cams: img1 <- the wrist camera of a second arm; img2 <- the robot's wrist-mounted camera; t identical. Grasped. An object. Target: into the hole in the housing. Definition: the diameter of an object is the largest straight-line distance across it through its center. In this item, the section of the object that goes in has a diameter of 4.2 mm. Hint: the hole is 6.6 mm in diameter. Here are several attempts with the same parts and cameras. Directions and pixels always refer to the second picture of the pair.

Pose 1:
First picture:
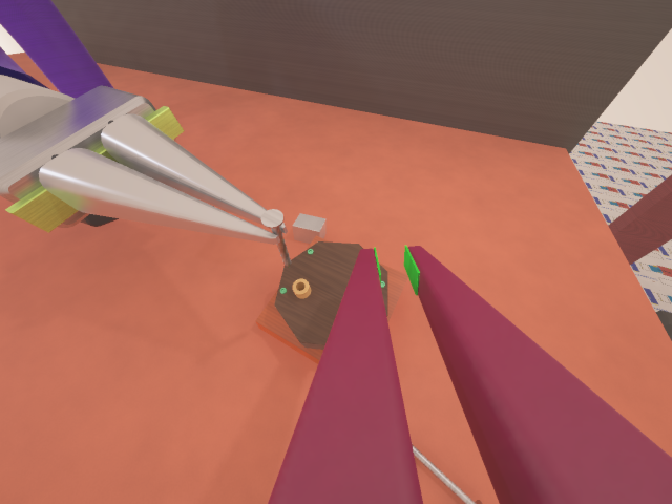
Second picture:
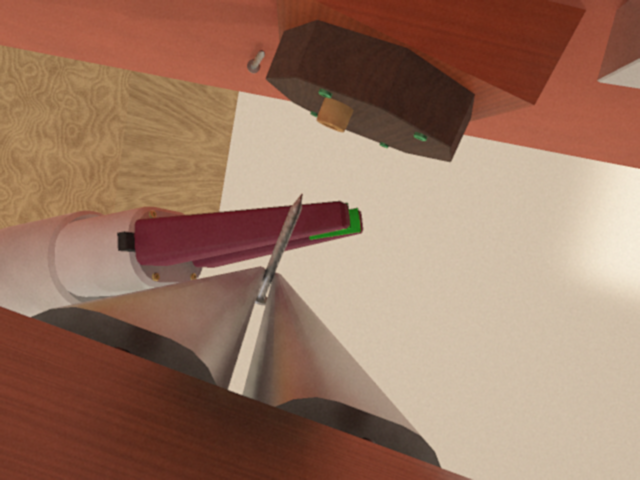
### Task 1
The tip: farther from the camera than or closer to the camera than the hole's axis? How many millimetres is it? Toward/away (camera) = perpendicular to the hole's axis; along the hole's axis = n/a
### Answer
Closer, 1.4 mm
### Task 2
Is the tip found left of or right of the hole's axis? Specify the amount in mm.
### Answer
0.0 mm
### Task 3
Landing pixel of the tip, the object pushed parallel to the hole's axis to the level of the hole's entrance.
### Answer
(330, 126)
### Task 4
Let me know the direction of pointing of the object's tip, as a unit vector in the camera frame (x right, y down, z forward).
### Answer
[0.38, -0.89, -0.24]
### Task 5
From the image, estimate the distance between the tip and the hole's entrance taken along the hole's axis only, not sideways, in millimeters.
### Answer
28.3 mm

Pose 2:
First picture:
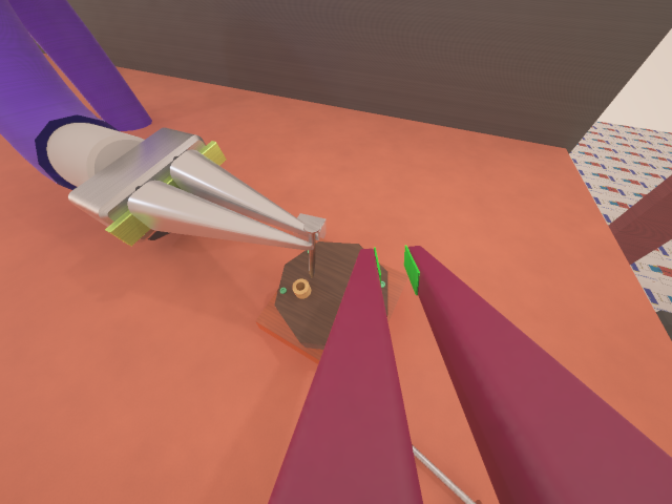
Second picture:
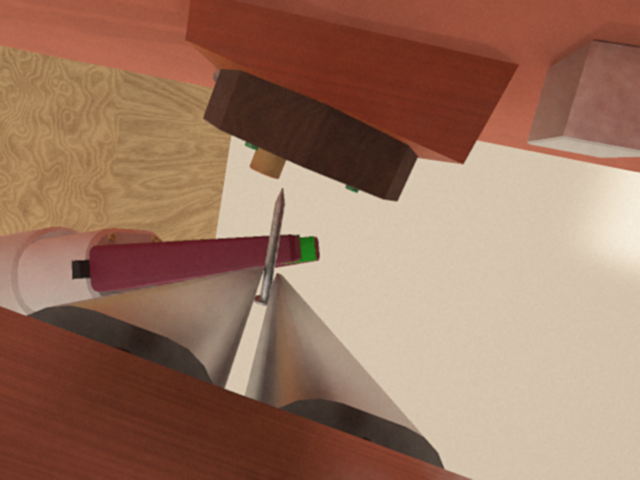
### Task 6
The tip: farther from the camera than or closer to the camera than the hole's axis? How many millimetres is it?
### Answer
Farther, 4.7 mm
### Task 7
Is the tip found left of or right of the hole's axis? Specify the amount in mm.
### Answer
Right, 8.8 mm
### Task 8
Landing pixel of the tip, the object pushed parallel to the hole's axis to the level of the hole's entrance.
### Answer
(285, 181)
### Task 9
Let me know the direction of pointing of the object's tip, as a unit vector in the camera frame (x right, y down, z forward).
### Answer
[0.18, -0.95, -0.25]
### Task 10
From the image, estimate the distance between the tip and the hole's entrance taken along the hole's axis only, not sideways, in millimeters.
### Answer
2.9 mm
